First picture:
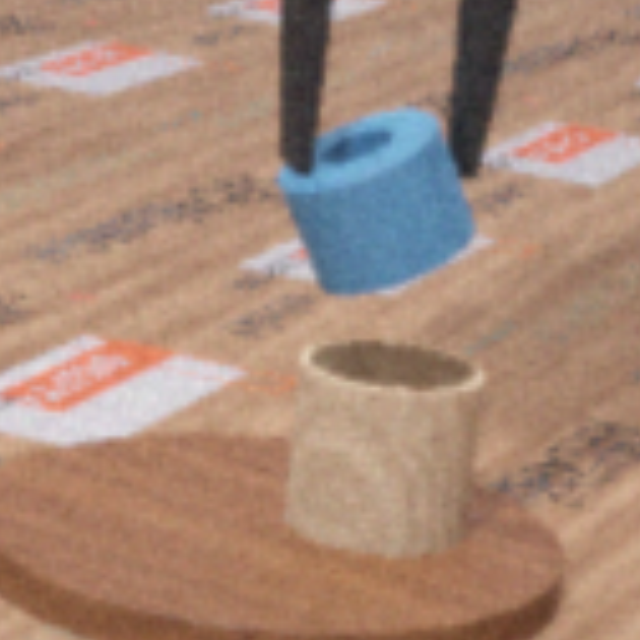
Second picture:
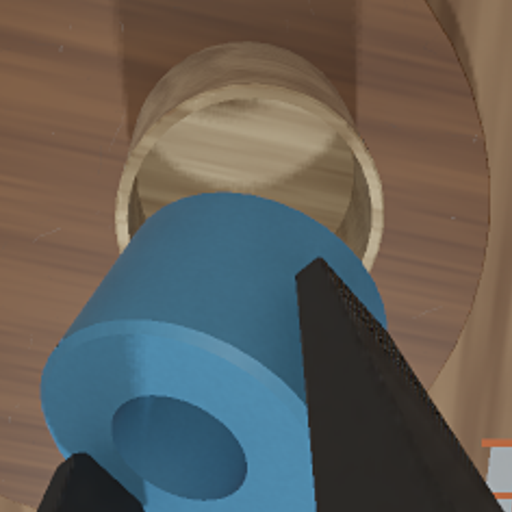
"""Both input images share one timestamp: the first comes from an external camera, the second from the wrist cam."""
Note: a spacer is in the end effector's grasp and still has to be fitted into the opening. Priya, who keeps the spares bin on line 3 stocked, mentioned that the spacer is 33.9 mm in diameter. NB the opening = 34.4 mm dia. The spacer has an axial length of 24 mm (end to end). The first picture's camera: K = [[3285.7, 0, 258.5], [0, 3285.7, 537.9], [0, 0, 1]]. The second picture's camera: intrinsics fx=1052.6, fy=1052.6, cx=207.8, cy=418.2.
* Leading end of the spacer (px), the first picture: (396, 254)
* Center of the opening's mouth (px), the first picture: (393, 365)
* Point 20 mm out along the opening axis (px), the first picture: (403, 269)
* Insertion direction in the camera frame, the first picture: [-0.09, 0.94, 0.33]
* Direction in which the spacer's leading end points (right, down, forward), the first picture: [0.35, 0.84, 0.41]
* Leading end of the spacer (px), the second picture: (251, 312)
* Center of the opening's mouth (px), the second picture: (249, 223)
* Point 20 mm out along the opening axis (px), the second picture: (254, 274)
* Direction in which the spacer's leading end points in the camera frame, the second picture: [0.35, -0.68, 0.65]
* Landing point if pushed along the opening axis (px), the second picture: (245, 247)
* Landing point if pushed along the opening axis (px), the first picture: (384, 368)

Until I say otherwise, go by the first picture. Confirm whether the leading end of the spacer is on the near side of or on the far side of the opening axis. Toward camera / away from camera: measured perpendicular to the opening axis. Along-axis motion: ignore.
Near side

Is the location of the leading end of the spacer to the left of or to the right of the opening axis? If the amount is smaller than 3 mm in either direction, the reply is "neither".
neither

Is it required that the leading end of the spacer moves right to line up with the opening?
Yes

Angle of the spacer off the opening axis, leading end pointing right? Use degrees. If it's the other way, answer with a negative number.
+25

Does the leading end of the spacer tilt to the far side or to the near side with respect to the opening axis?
Far side
